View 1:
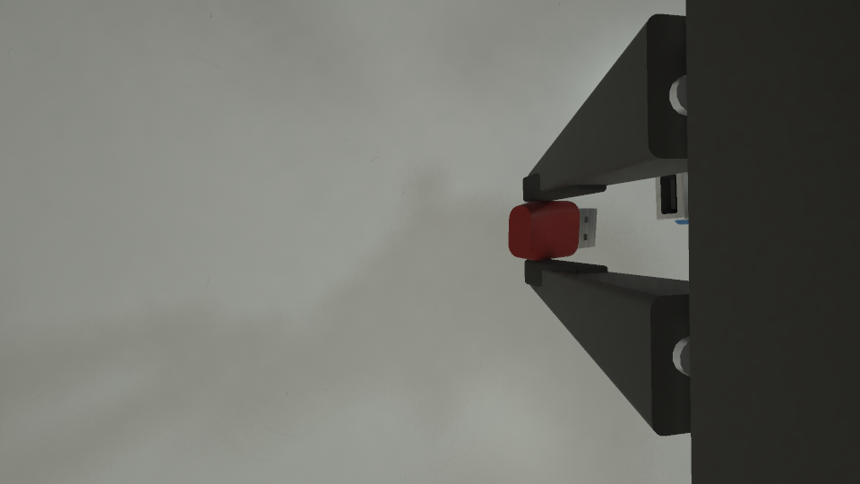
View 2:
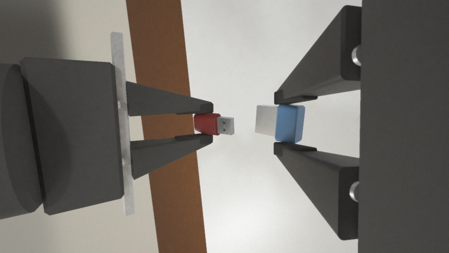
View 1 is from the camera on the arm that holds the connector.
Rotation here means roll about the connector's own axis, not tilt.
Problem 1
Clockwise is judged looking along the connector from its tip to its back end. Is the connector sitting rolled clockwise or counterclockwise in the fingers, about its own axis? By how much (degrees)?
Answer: counterclockwise, 6°
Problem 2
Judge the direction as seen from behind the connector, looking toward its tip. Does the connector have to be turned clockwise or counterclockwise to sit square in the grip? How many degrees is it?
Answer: counterclockwise, 6°
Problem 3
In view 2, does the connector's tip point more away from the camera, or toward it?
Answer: toward
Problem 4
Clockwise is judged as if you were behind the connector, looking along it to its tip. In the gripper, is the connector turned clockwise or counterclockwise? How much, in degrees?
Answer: clockwise, 6°
